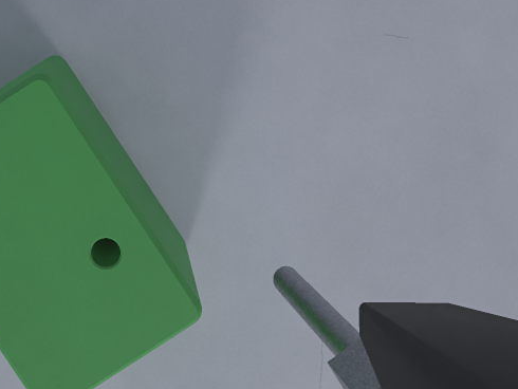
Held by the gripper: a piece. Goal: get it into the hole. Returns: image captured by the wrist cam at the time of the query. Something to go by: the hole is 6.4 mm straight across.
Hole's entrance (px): [105, 253]
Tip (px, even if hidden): [284, 278]
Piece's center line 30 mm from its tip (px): [351, 349]
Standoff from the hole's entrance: 0.015 m
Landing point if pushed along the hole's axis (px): [267, 247]
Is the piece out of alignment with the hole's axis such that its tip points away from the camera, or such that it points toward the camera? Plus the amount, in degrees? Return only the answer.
Away, 4.3 degrees
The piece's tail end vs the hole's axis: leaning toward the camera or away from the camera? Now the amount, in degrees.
Toward, 4.3 degrees
